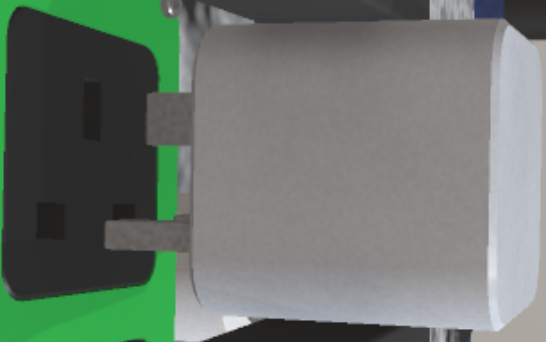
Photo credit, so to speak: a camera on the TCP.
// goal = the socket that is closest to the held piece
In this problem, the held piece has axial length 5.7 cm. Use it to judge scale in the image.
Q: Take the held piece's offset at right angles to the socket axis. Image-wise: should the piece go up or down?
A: Up
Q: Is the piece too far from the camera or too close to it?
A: Too far from the camera, by 3.8 mm.
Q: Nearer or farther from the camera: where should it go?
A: nearer
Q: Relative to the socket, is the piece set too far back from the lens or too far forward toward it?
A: Too far back from the lens, 3.8 mm.
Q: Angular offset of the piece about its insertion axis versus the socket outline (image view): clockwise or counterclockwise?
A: counterclockwise
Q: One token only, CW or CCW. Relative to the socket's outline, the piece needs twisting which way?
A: CW
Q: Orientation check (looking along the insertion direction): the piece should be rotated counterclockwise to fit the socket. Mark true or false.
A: False
